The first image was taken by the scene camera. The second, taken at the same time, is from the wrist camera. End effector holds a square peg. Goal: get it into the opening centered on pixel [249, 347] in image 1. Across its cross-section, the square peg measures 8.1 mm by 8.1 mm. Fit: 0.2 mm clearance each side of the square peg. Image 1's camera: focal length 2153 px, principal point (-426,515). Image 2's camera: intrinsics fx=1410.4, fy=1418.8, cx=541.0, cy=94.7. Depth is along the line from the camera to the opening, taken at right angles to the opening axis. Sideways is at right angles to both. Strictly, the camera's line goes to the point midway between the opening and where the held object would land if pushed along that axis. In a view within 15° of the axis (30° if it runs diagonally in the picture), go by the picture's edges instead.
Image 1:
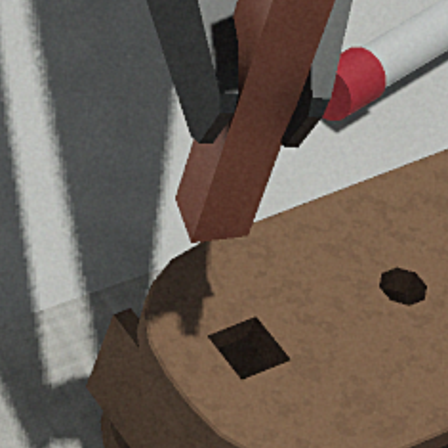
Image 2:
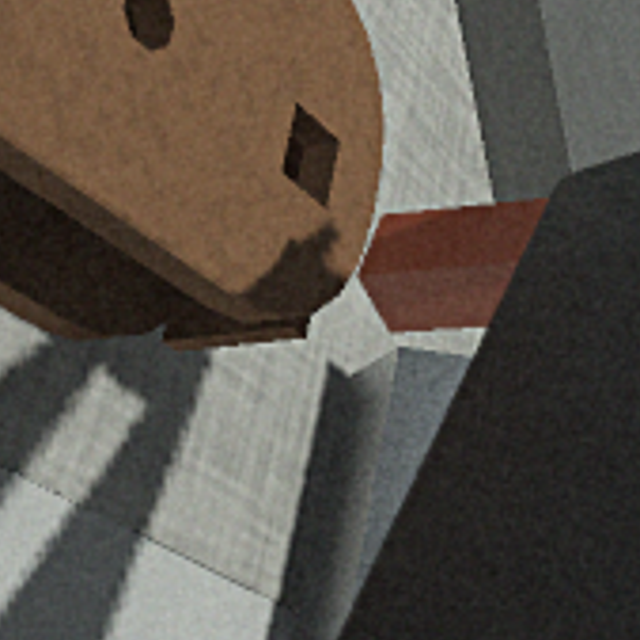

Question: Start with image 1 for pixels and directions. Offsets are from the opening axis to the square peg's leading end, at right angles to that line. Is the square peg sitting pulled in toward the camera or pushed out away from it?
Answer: Pushed out away from the camera, 9 mm.
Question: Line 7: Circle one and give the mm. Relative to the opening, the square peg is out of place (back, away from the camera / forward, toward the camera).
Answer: Back, away from the camera, 9 mm
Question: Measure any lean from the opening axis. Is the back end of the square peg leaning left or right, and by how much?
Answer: Left, 3°
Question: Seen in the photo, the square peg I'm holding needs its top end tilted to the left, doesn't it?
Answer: No
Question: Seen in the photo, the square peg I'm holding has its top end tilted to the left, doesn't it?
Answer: Yes
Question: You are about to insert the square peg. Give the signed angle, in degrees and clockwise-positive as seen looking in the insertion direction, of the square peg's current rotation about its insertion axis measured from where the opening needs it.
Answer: +18°
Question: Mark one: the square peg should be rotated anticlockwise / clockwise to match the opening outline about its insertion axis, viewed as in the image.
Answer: anticlockwise
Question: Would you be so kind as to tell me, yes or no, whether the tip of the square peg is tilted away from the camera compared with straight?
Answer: Yes
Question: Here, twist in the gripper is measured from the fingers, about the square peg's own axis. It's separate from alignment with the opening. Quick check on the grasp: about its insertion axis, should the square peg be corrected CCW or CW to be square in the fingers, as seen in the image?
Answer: CW
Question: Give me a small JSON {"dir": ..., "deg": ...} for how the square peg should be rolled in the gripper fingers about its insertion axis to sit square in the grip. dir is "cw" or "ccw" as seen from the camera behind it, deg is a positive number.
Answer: {"dir": "cw", "deg": 10}
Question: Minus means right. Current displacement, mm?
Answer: 12 mm
